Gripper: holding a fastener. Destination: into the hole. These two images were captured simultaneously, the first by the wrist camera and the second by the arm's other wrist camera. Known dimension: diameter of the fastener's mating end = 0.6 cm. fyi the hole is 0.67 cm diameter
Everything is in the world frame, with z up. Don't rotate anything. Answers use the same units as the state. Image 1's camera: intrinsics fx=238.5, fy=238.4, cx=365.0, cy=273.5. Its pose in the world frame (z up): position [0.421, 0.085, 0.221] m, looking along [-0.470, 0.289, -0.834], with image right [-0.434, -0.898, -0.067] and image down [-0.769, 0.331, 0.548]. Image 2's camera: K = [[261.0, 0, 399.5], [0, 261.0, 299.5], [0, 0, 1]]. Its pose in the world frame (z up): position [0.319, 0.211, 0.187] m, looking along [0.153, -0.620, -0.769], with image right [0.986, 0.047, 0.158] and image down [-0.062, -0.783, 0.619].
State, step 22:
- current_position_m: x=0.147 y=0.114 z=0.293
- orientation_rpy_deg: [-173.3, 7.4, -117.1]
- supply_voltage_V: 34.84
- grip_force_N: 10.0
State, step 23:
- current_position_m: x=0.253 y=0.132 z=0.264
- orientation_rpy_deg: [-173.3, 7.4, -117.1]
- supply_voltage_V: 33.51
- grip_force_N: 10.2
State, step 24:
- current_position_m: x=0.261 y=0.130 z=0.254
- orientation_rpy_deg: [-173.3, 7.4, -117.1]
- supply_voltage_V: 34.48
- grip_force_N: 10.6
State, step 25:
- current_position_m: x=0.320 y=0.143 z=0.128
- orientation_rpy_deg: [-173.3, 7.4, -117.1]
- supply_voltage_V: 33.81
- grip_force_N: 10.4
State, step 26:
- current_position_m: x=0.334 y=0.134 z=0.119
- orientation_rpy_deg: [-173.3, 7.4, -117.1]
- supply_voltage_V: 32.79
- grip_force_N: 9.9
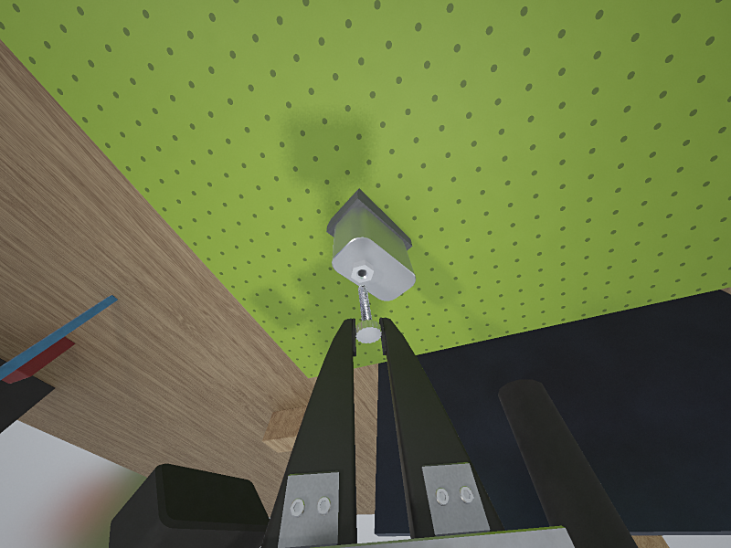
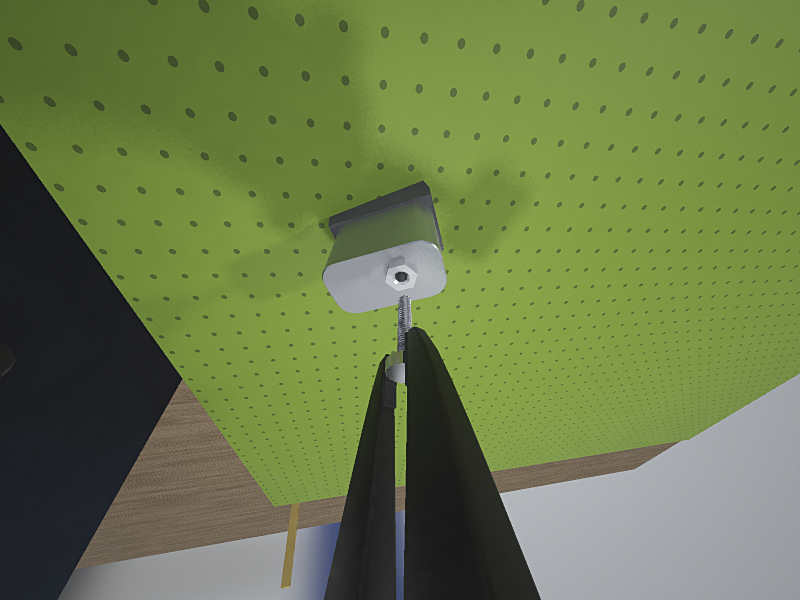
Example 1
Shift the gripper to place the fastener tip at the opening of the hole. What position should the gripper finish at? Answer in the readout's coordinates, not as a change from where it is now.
x=0.335 y=0.135 z=0.103

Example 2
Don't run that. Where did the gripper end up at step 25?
x=0.320 y=0.143 z=0.128
